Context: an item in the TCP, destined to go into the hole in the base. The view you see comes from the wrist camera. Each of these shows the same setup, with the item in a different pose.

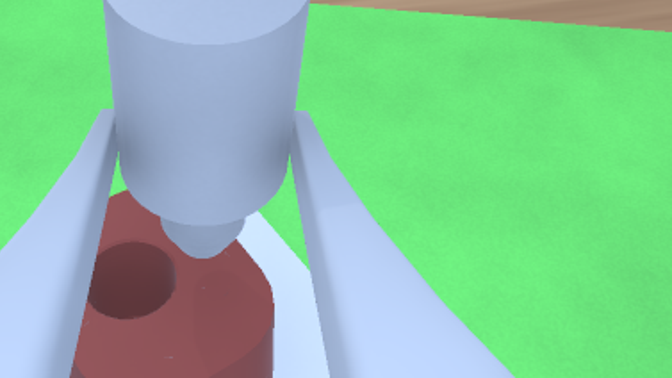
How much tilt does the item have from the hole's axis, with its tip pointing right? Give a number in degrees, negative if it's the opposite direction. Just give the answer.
-2

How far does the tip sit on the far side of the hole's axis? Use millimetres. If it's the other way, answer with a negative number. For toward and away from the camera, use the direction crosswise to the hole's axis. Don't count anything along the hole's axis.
2.0
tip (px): [202, 237]
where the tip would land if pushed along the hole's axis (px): [203, 258]

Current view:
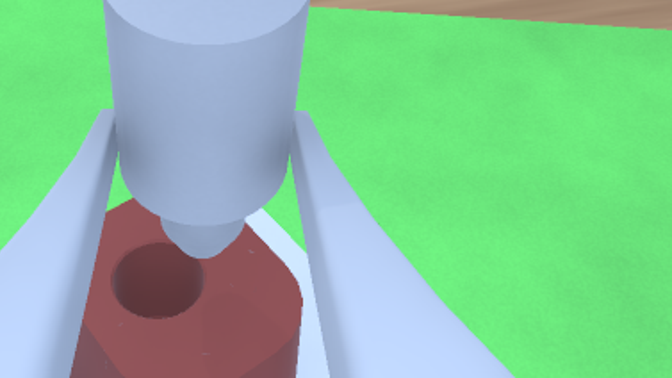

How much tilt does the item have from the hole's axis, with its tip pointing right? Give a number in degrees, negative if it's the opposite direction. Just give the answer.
0

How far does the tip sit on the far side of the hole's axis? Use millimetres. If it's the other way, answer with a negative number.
1.5
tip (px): [202, 237]
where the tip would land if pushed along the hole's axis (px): [202, 267]

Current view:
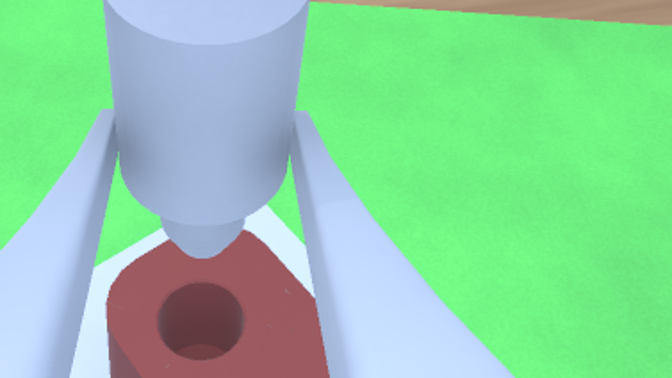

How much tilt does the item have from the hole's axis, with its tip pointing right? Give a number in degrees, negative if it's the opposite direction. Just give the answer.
0

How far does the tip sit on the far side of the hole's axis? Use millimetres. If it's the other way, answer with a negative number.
0.0
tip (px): [202, 237]
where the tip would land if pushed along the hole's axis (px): [201, 318]

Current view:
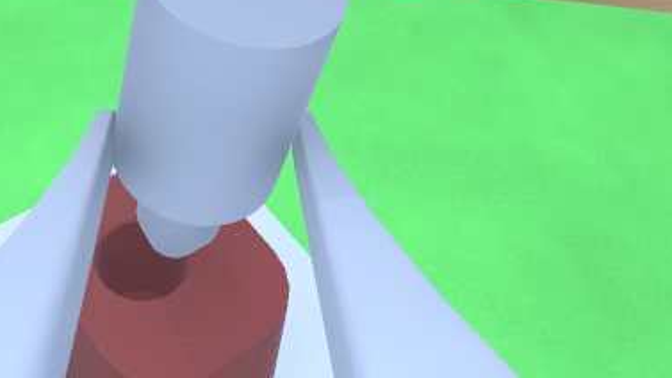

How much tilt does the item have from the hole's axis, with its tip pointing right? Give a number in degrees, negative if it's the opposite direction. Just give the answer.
-7

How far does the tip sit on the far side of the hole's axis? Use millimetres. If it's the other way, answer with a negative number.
2.4
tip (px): [172, 236]
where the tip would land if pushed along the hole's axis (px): [171, 244]

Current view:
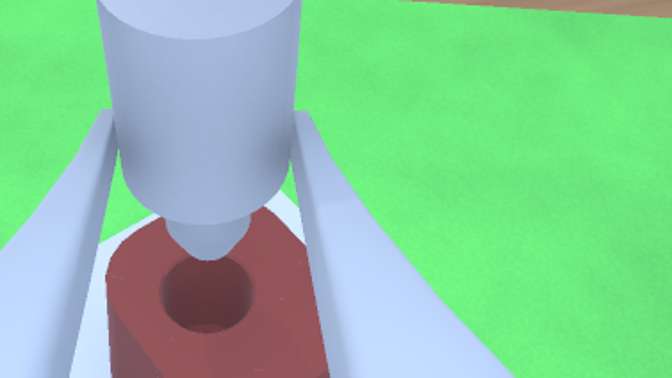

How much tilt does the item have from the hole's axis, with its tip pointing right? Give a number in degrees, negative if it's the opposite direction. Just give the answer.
2

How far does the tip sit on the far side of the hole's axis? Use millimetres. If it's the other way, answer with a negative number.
3.5
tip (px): [208, 239]
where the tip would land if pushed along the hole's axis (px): [208, 268]
